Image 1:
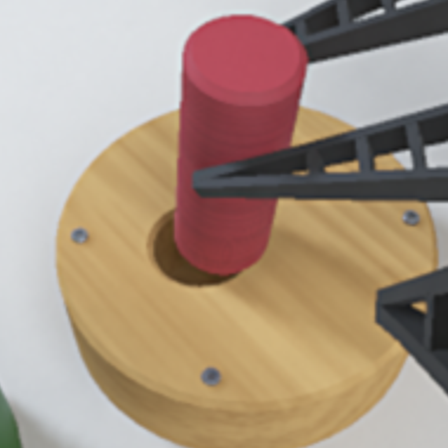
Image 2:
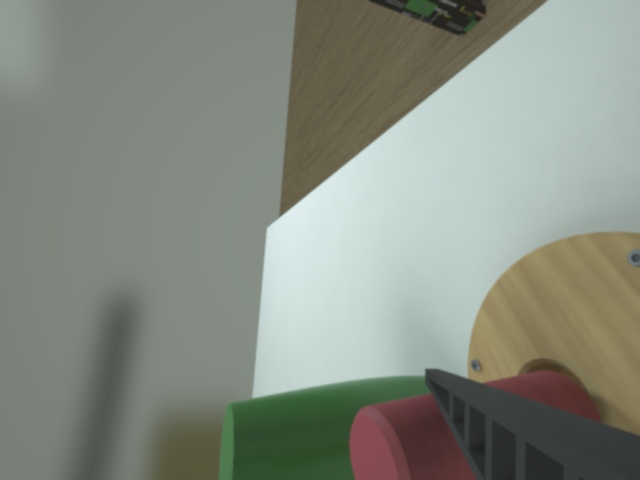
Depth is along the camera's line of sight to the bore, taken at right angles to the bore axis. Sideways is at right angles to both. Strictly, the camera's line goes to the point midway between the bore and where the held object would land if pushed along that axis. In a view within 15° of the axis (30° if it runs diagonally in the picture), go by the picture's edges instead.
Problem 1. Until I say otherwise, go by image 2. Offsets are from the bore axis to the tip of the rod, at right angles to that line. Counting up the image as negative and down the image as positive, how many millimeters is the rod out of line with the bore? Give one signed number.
+3 mm

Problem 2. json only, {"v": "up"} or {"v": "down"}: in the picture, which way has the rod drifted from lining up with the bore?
{"v": "down"}

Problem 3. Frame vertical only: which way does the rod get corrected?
Toward the top

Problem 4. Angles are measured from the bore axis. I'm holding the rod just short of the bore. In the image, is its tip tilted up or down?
Up

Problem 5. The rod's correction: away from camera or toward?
Away from the camera.

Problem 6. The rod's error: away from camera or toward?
Toward the camera.

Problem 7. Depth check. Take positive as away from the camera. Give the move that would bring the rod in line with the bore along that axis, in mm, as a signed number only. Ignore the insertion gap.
+5
